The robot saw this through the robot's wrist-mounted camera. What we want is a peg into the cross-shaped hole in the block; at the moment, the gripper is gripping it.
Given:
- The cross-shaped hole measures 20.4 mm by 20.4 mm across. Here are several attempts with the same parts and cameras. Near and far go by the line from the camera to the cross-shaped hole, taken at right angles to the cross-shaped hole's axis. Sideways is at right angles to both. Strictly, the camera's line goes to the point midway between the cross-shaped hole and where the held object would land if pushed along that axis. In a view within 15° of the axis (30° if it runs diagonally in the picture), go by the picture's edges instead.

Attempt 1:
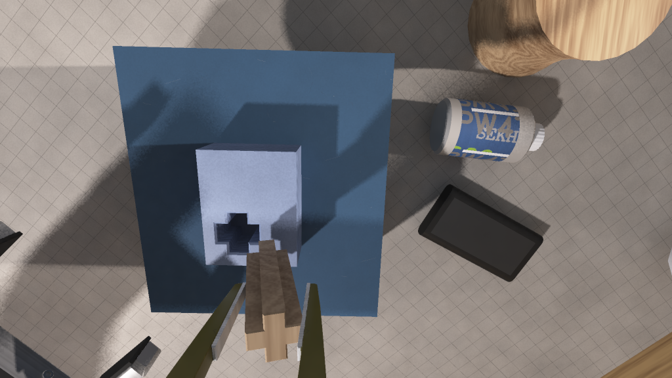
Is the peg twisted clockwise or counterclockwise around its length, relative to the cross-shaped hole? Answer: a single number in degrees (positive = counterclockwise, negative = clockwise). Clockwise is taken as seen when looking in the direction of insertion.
1
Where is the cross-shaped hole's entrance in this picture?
[237, 233]
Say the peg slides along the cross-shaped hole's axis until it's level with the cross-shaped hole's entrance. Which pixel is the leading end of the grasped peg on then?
[270, 249]

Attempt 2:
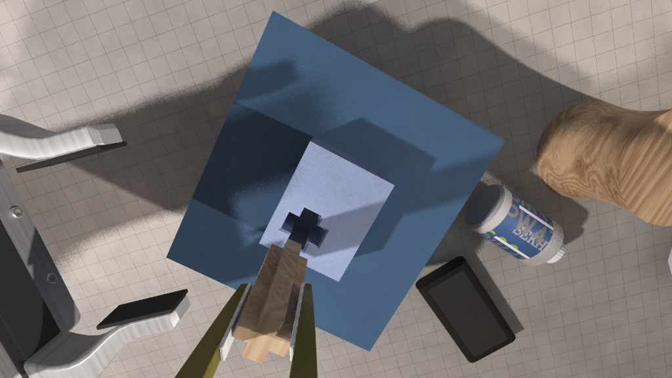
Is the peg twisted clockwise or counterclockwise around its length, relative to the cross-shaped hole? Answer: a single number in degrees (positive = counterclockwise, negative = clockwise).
2
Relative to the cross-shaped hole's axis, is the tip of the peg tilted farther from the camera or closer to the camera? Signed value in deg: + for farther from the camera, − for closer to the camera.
-2
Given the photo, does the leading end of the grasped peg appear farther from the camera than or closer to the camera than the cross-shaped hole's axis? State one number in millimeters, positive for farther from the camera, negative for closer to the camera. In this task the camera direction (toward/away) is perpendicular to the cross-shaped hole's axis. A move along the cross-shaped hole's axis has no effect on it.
10.7
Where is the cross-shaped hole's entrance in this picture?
[303, 229]
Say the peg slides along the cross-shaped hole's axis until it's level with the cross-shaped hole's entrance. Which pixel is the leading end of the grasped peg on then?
[290, 246]

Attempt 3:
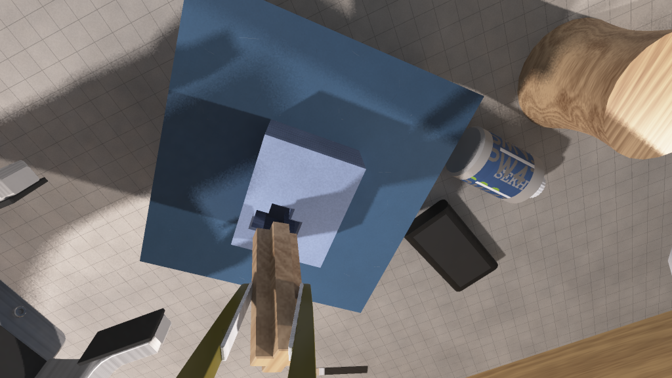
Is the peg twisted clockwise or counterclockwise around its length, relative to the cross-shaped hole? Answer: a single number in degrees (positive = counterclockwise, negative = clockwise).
-1
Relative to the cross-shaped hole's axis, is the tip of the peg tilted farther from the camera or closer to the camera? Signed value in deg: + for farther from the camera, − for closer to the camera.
-15
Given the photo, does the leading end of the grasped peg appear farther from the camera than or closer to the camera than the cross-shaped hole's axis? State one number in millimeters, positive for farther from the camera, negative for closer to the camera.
0.6
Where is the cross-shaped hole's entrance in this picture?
[275, 225]
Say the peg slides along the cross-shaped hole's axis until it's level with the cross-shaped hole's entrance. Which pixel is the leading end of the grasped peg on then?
[276, 226]

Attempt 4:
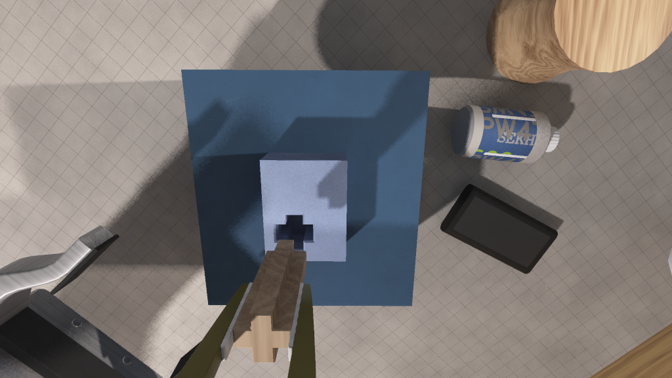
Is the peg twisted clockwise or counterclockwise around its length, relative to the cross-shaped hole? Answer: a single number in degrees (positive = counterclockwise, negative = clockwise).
0
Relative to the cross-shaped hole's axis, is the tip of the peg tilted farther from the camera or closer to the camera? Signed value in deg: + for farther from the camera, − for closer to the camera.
0
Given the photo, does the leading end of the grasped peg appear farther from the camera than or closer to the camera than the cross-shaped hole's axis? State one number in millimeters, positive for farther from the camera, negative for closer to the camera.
0.0
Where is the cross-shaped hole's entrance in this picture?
[294, 233]
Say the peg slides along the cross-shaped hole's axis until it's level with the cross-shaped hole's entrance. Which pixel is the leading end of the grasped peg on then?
[294, 233]

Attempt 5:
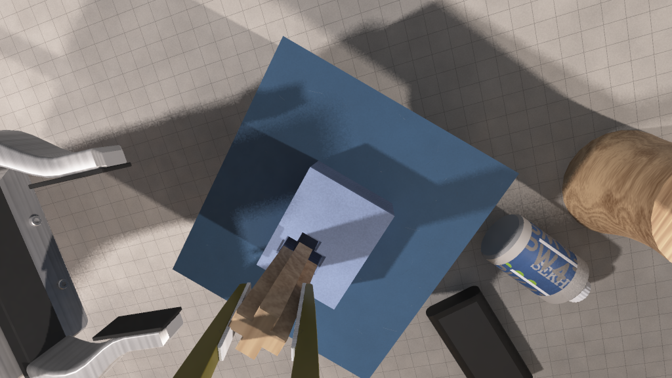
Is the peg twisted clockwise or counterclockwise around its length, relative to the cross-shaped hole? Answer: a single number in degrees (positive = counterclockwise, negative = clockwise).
0
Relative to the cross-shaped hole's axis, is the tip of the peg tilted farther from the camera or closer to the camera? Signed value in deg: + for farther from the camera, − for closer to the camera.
0
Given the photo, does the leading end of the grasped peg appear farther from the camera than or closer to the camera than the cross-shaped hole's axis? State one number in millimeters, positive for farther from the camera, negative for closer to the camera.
-0.3
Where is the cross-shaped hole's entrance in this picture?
[300, 254]
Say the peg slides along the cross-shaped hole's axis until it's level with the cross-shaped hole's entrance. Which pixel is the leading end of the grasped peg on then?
[300, 254]
